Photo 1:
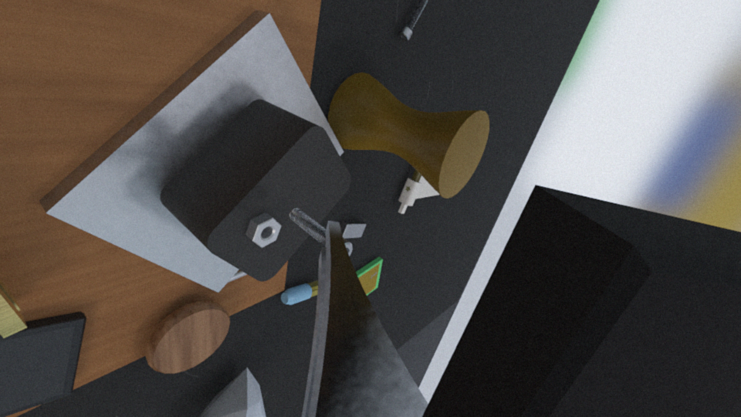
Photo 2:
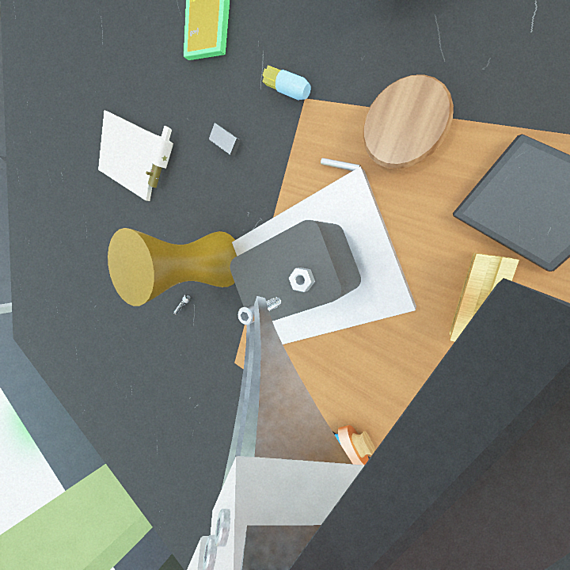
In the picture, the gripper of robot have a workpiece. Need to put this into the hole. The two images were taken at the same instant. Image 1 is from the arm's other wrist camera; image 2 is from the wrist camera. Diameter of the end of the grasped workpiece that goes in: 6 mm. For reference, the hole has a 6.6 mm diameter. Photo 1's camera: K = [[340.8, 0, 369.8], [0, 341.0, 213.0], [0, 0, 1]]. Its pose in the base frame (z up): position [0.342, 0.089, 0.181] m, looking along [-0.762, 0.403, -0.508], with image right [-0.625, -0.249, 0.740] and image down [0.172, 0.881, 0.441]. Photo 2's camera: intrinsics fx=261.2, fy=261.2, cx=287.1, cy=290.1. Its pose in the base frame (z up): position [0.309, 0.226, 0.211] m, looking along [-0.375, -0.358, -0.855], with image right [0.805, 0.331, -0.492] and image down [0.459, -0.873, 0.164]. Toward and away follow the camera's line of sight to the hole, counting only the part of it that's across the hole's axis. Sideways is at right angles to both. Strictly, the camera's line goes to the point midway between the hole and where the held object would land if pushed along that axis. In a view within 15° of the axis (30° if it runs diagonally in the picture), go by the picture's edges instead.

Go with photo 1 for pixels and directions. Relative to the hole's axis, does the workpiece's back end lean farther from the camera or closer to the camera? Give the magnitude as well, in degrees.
2.0° closer
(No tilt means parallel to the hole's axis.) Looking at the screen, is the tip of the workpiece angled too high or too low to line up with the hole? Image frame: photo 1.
Too high
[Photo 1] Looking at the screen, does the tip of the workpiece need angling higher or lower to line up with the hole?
Lower
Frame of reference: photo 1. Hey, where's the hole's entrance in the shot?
(267,233)
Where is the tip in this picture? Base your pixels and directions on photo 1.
(294,213)
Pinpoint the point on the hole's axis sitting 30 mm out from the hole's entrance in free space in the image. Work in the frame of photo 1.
(308,265)
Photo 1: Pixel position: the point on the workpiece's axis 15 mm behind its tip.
(315,229)
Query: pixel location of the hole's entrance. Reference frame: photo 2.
(299,280)
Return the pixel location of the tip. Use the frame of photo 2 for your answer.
(277,301)
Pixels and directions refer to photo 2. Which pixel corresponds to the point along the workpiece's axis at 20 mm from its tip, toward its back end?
(259,309)
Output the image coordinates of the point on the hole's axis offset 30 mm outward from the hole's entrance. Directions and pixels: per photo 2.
(273,287)
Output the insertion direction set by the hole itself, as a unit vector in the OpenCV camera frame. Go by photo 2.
[0.49, -0.16, 0.86]
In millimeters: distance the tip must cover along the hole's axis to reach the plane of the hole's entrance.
11.2 mm
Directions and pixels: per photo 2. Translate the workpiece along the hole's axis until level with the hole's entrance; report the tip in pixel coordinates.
(286,298)
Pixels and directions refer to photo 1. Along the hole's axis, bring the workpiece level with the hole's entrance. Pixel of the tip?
(279,203)
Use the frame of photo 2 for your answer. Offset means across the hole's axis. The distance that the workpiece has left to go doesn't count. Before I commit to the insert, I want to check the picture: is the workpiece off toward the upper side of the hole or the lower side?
It's off toward the lower side in the picture.
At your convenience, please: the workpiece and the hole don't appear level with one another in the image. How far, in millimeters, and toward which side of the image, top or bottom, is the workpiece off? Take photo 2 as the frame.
Toward the bottom, 8.2 mm
